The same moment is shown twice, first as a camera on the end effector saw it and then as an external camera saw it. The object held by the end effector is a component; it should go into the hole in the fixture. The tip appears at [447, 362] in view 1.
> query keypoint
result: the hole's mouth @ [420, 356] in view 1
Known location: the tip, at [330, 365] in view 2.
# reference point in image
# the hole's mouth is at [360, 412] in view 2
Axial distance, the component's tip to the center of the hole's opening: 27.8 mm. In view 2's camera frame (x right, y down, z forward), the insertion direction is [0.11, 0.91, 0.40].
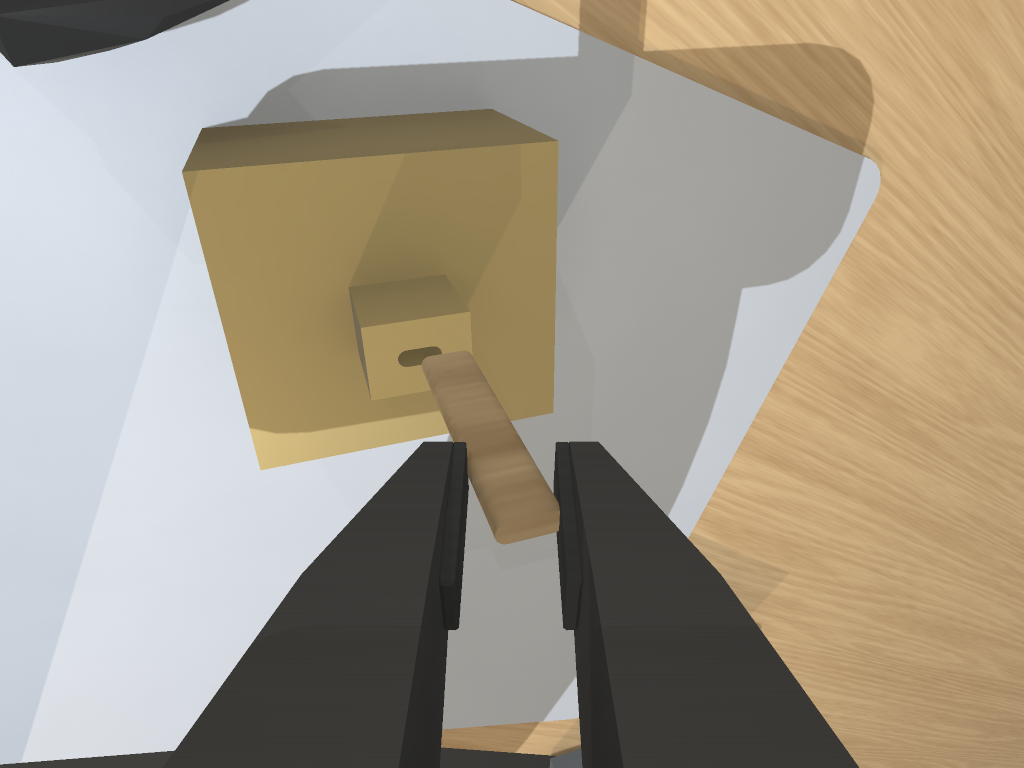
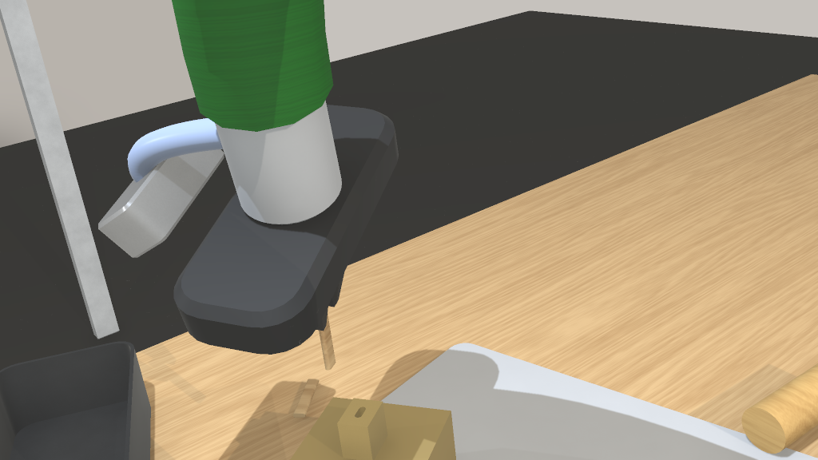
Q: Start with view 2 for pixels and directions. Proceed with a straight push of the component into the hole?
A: Not yet. Move the component 11.4 mm to the right and 6.3 mm nearer to the camera. Then push it straight in.

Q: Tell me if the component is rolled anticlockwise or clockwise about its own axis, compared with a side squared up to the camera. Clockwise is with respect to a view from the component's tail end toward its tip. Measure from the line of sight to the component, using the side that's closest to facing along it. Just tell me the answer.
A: clockwise
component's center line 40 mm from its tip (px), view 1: [526, 517]
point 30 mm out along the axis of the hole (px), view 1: [454, 433]
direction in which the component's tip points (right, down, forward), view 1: [-0.31, -0.48, 0.82]
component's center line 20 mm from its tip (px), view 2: [325, 332]
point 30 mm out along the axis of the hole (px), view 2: [352, 364]
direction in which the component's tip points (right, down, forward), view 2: [0.11, 0.91, 0.40]
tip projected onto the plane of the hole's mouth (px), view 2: [338, 409]
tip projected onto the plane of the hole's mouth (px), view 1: [415, 299]

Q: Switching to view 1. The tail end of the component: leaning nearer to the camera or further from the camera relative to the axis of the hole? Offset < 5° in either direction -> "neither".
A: neither
